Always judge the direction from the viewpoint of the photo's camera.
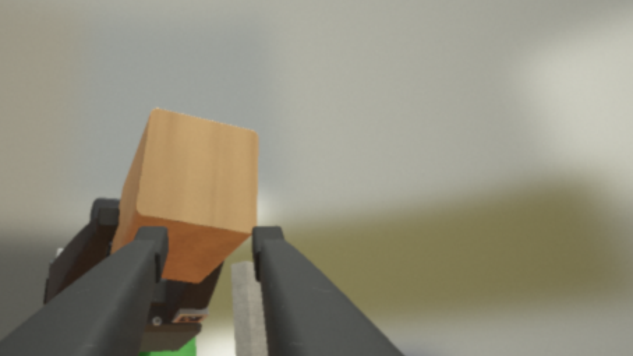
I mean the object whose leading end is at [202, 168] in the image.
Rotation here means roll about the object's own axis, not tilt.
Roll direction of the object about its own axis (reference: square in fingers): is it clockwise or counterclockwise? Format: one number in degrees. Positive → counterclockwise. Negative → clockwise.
-7
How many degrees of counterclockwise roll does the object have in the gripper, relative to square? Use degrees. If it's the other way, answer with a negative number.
-7
